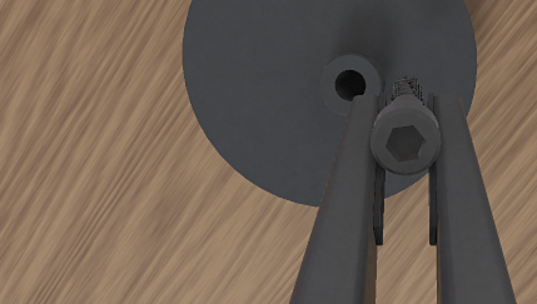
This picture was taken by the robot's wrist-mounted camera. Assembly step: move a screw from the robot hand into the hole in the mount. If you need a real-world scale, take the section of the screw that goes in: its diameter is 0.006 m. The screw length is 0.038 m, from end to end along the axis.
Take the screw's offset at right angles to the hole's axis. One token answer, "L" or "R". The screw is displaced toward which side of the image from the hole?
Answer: R
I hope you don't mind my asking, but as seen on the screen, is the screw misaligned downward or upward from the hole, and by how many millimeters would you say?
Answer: Downward, 1 mm
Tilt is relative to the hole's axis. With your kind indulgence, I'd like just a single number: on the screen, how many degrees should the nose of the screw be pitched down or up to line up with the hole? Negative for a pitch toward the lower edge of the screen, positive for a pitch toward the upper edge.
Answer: -7°
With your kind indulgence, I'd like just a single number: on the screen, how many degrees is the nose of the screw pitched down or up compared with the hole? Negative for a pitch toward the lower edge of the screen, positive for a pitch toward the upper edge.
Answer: +7°
